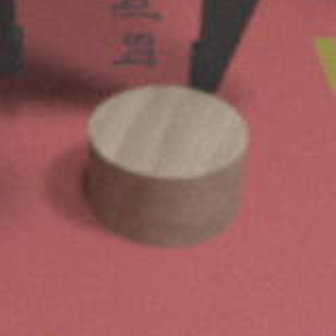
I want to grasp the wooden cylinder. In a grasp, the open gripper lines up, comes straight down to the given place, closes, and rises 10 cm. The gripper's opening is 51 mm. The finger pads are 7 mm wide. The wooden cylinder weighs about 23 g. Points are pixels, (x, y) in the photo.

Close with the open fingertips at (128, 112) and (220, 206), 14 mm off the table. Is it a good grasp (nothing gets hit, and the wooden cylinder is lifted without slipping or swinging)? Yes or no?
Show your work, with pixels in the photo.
Way in: clear.
The fingers overlap it by 11 mm from their tips.
Width at the pads: 43 mm
Once gripped, the pads press on it head-on.
Weight: about 23 g
Center of mass: (166, 164), 2 mm horizontally from the middle of where it's gripped
The pads can hold that.
Answer: Yes
